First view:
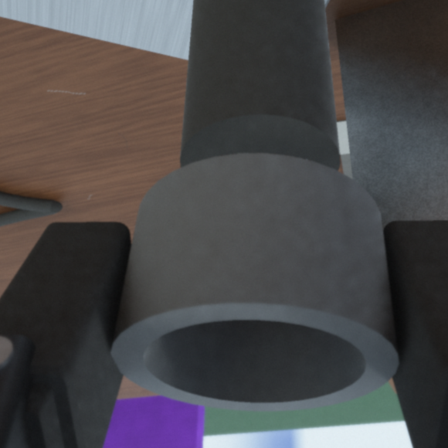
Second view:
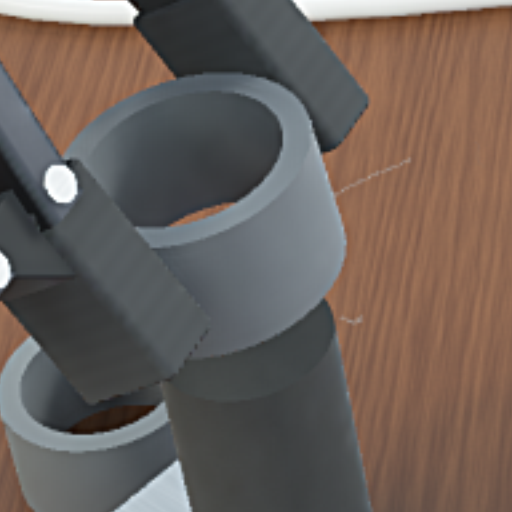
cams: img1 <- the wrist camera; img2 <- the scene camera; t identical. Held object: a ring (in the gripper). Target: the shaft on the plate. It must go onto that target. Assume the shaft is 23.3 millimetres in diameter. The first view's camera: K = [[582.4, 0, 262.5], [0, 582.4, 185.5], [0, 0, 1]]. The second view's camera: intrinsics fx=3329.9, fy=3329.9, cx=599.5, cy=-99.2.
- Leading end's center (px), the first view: (259, 230)
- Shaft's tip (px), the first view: (260, 166)
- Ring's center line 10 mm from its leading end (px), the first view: (257, 298)
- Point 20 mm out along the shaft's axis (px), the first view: (261, 294)
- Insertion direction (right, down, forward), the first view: [-0.01, -0.84, 0.55]
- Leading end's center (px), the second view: (221, 269)
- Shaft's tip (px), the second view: (244, 336)
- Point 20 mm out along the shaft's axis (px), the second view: (218, 218)
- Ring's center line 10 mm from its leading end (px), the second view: (200, 210)
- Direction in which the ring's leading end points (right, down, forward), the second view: [0.19, 0.80, 0.58]
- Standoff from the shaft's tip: 11.4 mm
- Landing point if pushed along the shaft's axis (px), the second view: (235, 335)
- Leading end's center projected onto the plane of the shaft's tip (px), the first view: (258, 161)
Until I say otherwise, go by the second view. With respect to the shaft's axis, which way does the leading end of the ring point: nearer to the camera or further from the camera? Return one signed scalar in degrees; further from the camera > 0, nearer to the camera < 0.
-1
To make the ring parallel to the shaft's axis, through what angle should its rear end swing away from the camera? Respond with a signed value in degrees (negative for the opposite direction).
-1
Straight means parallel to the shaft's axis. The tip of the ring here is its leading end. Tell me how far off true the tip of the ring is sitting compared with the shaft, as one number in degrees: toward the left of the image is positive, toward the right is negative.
-5°
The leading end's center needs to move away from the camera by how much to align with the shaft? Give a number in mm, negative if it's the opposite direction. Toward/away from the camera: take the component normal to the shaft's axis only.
-0.5
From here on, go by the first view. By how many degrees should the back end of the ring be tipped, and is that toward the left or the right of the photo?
2°, toward the right.
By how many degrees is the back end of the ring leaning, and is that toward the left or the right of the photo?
2°, toward the left.
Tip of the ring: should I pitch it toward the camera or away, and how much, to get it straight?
Toward, 5°
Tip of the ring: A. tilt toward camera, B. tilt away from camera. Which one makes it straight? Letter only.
A
